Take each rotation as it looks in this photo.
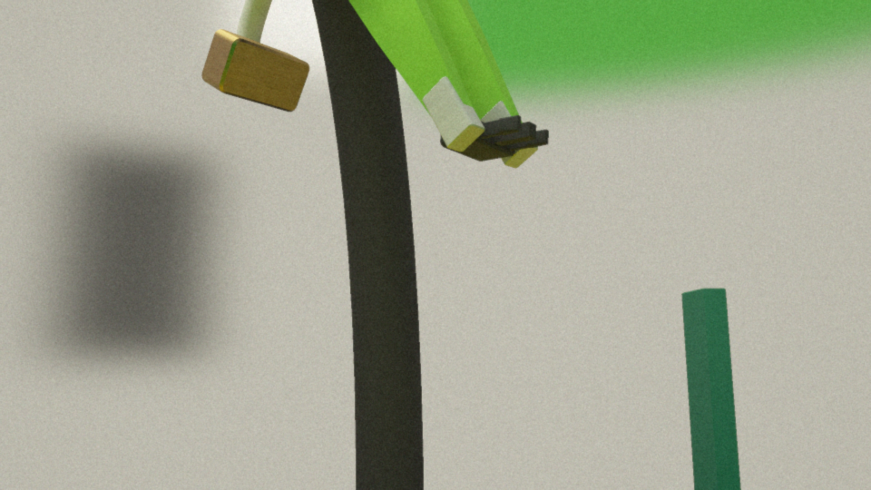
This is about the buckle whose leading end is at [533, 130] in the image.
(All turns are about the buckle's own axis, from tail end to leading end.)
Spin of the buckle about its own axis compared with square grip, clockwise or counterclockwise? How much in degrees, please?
Clockwise, 4°
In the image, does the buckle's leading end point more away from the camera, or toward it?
Toward
